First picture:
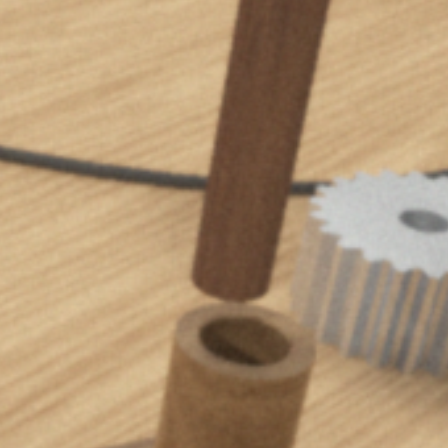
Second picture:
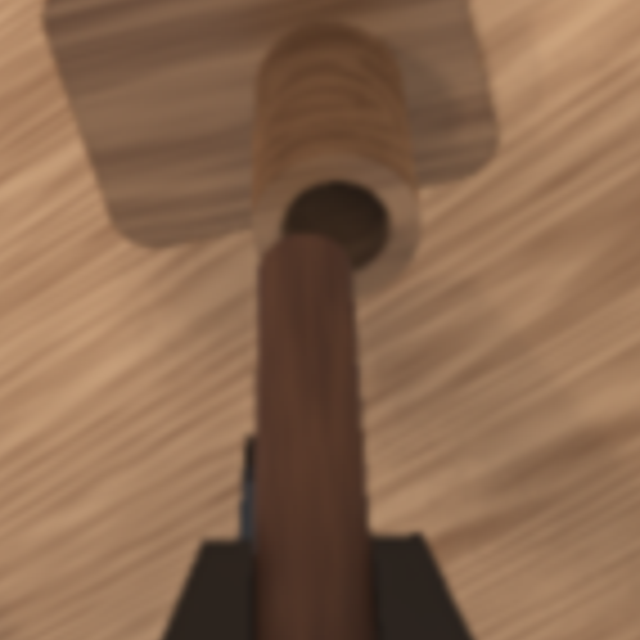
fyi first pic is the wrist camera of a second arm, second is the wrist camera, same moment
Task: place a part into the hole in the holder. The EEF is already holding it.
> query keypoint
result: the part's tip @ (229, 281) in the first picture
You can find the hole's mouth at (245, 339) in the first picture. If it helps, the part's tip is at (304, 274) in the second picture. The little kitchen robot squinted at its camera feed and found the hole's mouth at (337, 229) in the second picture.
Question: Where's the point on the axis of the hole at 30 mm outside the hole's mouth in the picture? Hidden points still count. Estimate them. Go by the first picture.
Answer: (294, 98)
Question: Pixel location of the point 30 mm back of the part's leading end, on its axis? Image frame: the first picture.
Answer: (279, 25)
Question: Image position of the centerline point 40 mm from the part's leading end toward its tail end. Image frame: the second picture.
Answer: (313, 564)
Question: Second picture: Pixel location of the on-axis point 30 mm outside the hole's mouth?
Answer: (348, 419)
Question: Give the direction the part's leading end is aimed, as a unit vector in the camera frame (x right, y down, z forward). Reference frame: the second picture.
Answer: [-0.02, -0.41, 0.91]
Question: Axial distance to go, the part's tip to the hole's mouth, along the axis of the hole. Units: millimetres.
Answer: 8 mm
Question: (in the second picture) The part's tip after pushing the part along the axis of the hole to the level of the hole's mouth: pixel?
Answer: (303, 229)
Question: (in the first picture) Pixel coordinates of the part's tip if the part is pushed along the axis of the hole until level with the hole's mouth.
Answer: (218, 340)
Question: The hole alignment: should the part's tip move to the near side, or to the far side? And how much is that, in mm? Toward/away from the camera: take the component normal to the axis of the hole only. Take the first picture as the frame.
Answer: far side, 1 mm
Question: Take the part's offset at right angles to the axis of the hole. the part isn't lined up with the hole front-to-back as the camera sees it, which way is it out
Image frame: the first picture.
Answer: forward, toward the camera
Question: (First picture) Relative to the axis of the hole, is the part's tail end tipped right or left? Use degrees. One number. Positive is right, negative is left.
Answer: 0
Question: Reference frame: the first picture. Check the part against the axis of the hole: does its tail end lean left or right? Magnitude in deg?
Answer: 0°
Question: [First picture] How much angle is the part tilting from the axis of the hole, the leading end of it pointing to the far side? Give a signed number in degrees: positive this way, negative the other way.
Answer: 0
